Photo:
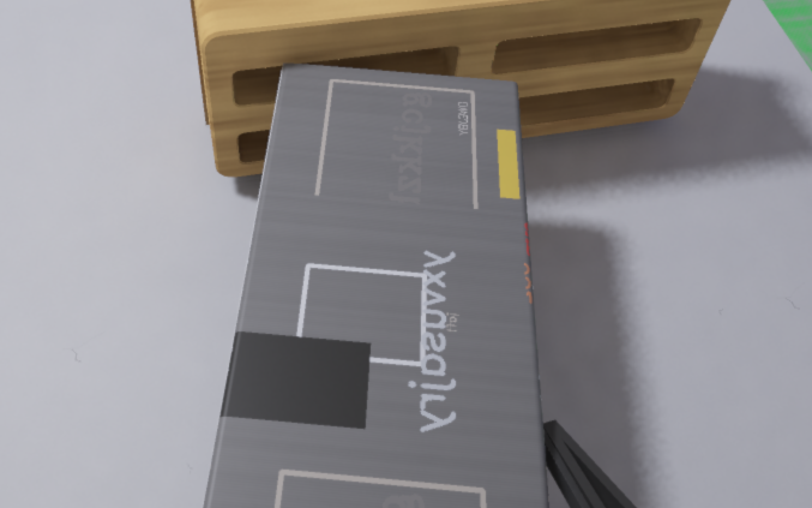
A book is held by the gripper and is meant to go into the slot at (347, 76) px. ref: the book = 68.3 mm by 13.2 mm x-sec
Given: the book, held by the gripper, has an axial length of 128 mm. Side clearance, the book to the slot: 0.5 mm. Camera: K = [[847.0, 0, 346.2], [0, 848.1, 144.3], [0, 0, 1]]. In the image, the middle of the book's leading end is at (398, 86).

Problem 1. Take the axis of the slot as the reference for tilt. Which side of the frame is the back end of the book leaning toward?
Left

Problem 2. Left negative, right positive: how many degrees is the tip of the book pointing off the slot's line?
16°

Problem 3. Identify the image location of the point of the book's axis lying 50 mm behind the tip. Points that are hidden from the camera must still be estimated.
(391, 225)

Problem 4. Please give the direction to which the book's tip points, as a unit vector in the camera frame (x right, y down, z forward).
[0.08, -0.76, 0.65]

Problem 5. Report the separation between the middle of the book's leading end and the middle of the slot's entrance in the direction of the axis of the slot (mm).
10.0 mm

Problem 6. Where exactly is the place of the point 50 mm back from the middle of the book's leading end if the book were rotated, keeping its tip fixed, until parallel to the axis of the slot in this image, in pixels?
(446, 219)

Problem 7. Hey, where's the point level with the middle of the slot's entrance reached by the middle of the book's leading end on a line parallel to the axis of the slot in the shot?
(390, 63)
